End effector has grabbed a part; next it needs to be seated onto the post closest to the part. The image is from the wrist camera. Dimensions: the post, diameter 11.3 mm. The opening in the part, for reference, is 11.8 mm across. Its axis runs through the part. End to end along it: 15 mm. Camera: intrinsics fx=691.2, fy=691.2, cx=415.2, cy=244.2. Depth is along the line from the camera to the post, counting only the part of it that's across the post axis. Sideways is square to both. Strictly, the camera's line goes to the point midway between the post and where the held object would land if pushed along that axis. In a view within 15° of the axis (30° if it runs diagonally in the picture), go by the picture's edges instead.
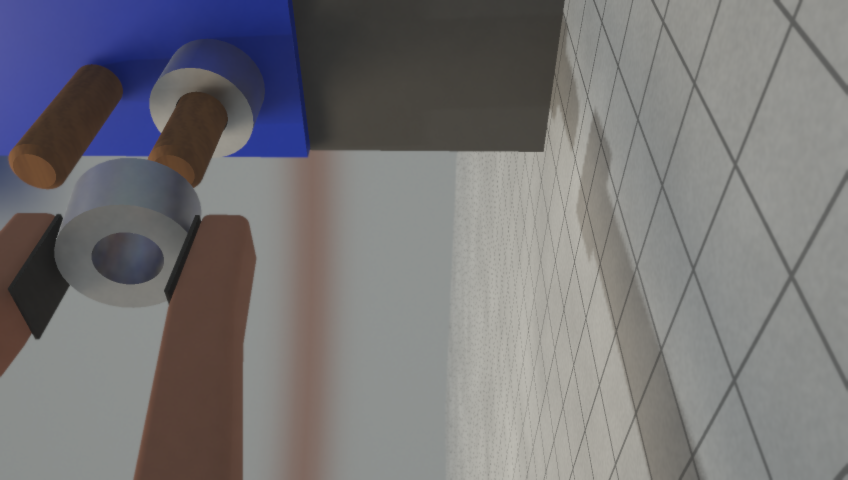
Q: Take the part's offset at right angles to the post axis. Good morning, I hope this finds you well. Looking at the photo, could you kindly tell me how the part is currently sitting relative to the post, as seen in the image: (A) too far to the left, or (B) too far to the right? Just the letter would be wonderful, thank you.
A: A
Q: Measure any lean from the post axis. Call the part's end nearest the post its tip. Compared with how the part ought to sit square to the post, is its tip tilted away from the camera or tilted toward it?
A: Away from the camera
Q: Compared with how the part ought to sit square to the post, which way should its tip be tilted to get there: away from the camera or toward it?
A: Toward it
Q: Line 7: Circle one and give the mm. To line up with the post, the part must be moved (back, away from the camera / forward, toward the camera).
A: Forward, toward the camera, 2 mm
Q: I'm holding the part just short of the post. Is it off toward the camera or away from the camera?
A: It's off away from the camera.
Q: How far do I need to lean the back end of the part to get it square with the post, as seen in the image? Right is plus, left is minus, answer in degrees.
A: -9.4°
